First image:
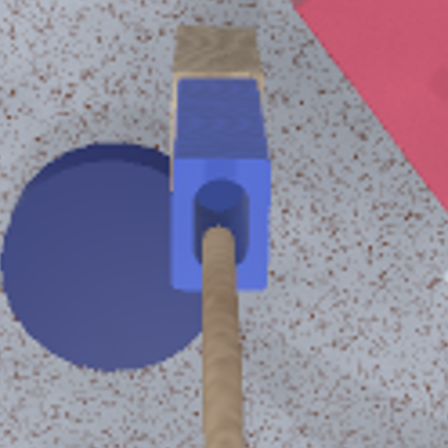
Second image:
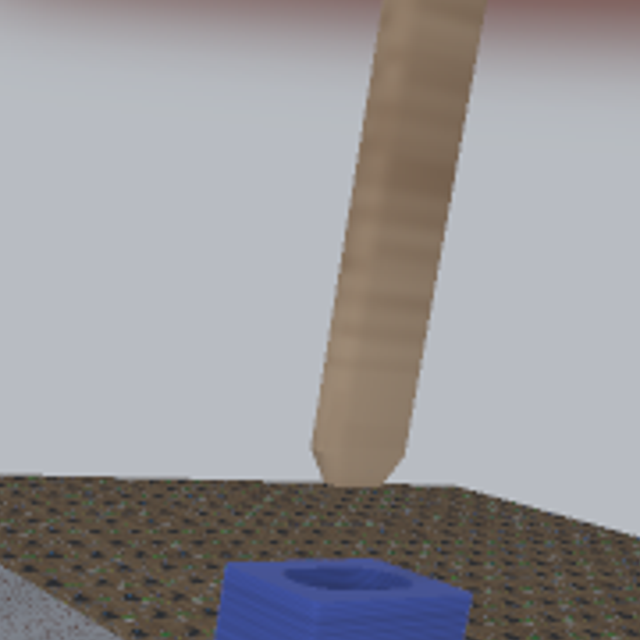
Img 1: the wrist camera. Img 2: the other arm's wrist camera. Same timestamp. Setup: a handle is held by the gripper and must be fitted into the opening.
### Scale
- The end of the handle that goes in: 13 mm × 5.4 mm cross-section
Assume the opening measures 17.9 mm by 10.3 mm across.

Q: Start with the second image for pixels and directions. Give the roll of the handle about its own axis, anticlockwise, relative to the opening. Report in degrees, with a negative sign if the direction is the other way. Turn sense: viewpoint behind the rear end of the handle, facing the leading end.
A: 0

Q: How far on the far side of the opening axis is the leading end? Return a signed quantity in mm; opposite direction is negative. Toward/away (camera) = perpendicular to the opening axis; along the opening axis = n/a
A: -0.4

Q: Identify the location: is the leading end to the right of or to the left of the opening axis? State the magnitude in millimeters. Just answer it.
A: left, 1.4 mm

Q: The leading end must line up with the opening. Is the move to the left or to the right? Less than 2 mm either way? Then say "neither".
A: neither

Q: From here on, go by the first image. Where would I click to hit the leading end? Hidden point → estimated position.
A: [217, 253]

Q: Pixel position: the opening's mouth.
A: [220, 225]

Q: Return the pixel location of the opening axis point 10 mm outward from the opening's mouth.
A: [221, 244]

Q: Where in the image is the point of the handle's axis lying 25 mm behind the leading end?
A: [219, 308]

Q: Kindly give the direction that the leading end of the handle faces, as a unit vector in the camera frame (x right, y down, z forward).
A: [0.00, -0.28, 0.96]

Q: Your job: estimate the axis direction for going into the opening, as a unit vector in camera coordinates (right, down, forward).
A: [0.00, -0.28, 0.96]

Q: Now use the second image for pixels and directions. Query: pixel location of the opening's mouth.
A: [348, 578]

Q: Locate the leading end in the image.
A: [352, 485]

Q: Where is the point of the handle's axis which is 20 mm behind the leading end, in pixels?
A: [381, 314]

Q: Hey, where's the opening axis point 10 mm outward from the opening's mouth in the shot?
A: [362, 498]

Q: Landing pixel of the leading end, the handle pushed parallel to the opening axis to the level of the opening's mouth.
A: [336, 577]

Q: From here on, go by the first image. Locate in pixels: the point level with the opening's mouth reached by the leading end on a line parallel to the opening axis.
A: [217, 232]
